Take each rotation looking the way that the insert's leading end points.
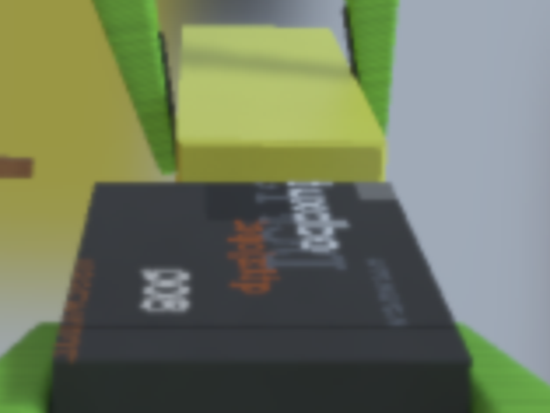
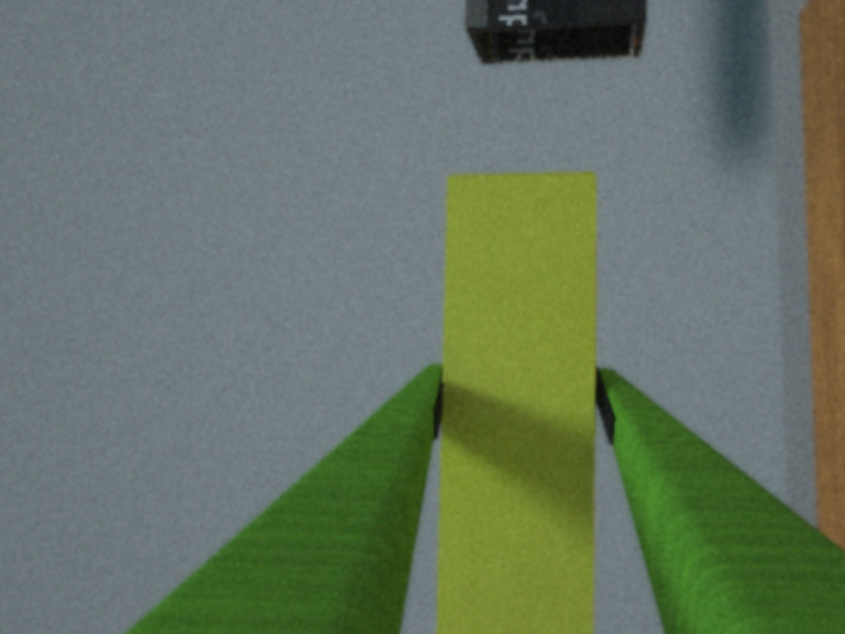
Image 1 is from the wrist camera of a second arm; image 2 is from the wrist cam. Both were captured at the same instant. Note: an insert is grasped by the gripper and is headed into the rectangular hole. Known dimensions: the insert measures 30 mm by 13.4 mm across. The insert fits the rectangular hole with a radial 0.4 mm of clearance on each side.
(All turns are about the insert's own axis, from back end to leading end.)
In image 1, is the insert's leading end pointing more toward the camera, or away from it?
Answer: Toward
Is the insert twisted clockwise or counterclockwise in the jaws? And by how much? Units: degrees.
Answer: 9° counterclockwise
